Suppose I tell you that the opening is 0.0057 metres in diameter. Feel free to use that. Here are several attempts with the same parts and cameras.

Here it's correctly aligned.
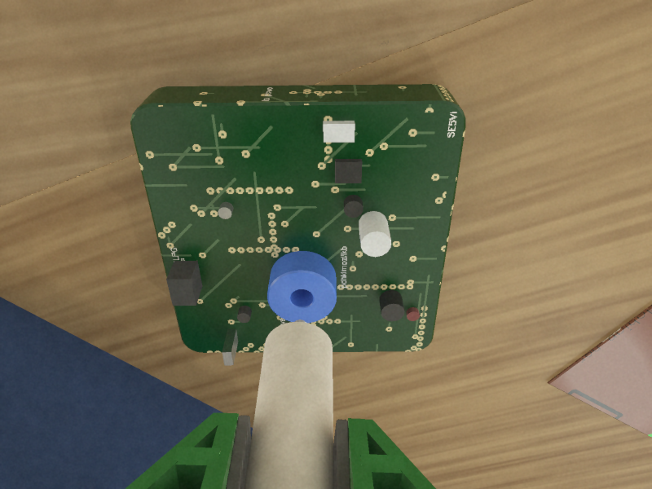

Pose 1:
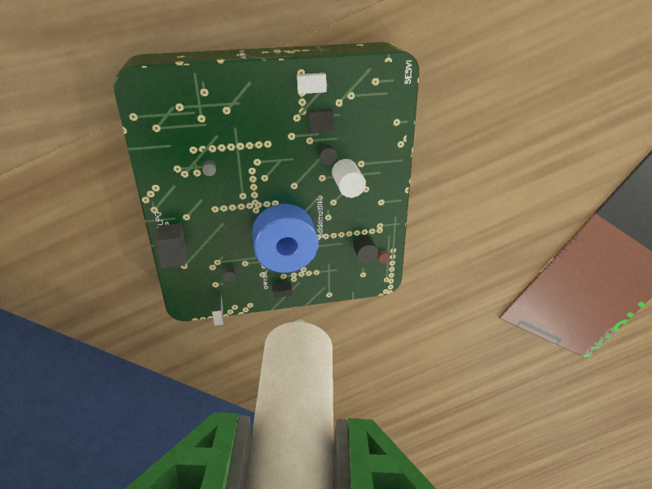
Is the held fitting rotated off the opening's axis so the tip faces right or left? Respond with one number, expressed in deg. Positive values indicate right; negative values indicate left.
11
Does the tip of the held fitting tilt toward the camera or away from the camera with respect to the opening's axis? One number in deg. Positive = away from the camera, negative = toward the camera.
-1
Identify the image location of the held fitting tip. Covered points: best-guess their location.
[300, 324]
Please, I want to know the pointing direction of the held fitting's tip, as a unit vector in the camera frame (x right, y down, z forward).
[0.00, -0.56, 0.83]
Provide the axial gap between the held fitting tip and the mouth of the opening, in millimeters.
24

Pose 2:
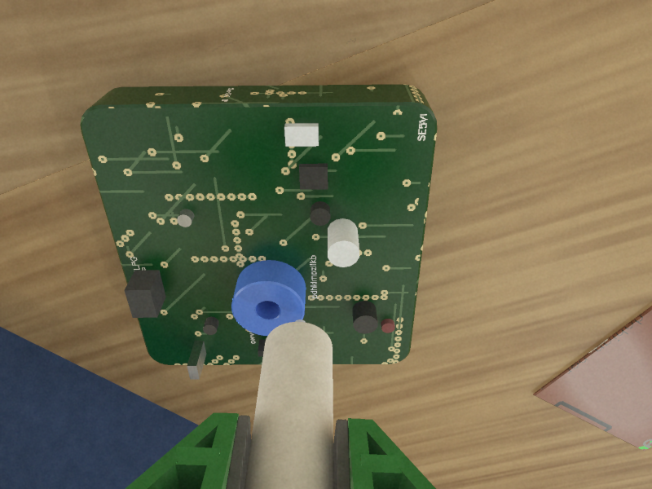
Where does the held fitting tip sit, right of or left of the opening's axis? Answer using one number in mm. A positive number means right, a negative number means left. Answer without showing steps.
8
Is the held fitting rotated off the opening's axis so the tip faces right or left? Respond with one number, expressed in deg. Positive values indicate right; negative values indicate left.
0
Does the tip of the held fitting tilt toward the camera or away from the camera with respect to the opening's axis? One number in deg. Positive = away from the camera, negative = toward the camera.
0
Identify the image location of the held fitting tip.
[300, 324]
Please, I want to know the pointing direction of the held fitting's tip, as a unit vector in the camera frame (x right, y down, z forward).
[0.00, -0.56, 0.83]
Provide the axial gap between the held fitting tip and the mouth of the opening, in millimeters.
3

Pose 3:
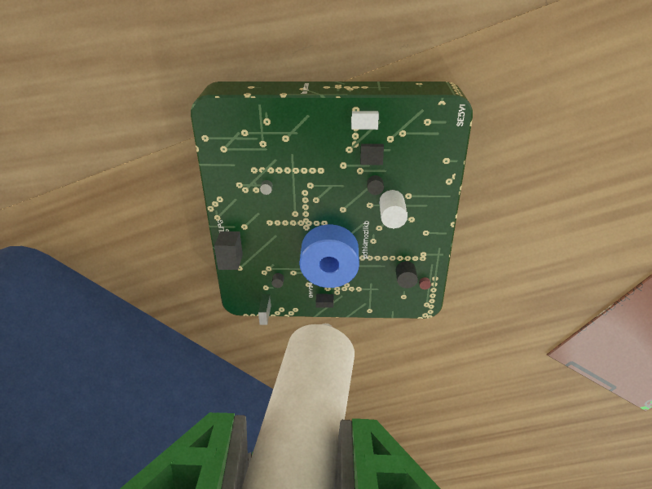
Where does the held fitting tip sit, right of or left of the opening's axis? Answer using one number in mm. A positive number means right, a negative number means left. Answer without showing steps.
0
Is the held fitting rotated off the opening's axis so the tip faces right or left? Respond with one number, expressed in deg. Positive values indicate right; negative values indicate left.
7
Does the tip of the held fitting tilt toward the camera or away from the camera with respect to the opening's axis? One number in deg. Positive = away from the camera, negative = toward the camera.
1
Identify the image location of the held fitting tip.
[326, 328]
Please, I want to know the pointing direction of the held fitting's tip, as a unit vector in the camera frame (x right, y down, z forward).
[0.16, -0.53, 0.83]
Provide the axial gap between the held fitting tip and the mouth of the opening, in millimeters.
30

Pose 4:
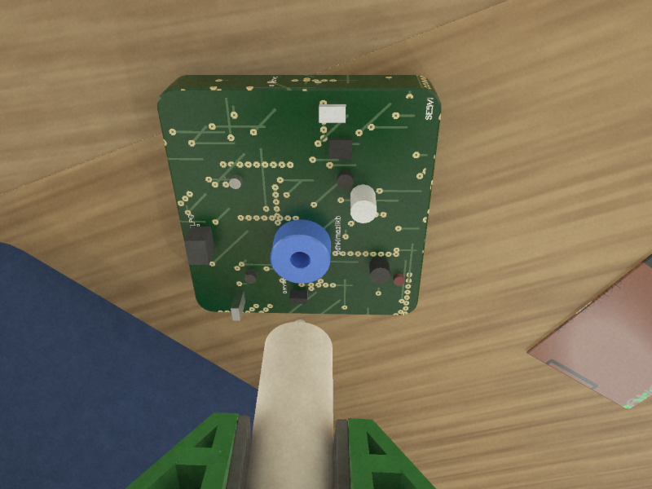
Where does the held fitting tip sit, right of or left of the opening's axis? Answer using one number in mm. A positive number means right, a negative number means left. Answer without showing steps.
2
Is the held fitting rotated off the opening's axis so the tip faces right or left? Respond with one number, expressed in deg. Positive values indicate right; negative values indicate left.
-2
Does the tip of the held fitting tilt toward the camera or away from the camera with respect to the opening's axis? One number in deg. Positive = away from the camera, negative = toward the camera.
0
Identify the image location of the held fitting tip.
[300, 324]
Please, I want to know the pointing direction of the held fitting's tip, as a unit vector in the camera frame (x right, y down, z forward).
[0.00, -0.56, 0.83]
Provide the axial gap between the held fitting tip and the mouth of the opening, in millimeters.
29

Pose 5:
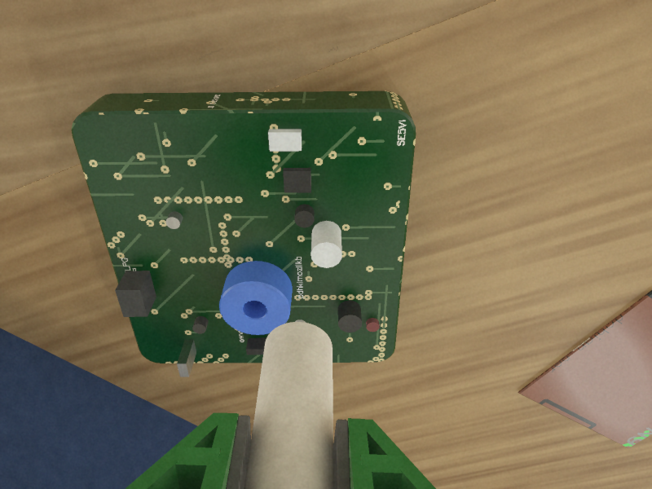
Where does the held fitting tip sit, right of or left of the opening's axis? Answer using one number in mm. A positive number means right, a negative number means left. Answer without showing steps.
11
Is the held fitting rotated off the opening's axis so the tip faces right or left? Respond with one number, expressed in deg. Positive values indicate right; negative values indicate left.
0
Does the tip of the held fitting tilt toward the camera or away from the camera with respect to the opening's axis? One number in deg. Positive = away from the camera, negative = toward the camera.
0
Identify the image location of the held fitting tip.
[300, 324]
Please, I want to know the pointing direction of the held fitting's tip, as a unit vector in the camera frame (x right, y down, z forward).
[0.00, -0.56, 0.83]
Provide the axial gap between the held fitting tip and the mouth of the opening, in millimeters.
5

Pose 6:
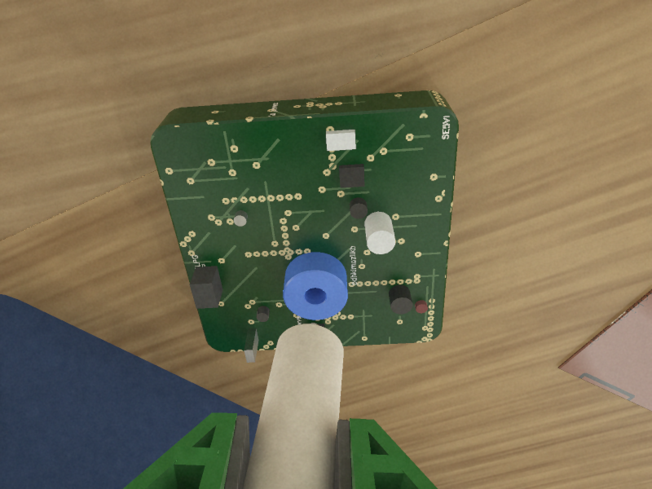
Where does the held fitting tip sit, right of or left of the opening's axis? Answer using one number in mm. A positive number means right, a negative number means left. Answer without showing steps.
0
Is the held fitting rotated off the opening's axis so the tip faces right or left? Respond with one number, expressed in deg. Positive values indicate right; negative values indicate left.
5
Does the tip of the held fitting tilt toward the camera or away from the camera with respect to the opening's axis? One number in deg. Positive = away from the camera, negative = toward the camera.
2
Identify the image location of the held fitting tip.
[313, 327]
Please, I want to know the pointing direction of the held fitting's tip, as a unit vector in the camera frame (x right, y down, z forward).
[0.08, -0.53, 0.84]
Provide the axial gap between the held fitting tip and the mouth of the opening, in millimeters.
16

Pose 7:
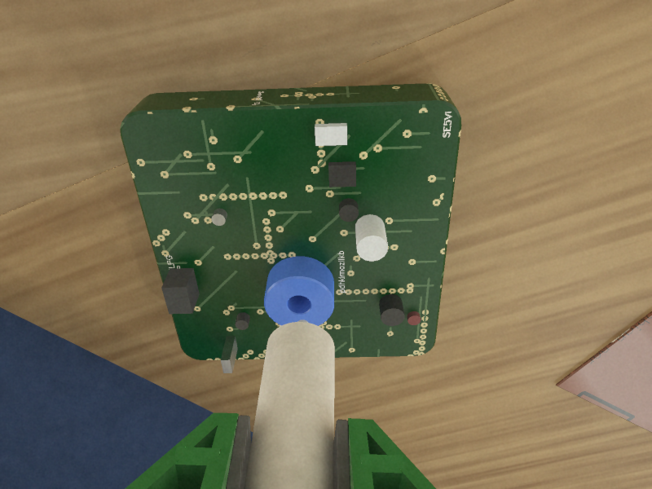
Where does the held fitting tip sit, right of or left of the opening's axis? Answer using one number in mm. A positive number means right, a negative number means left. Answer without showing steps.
1
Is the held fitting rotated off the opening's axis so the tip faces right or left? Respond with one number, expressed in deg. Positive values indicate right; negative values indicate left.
1
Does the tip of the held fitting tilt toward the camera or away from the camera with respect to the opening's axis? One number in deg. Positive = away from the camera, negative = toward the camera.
0
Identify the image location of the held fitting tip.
[302, 324]
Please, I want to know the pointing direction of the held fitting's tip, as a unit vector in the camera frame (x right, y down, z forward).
[0.02, -0.56, 0.83]
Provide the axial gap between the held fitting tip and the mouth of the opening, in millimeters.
7
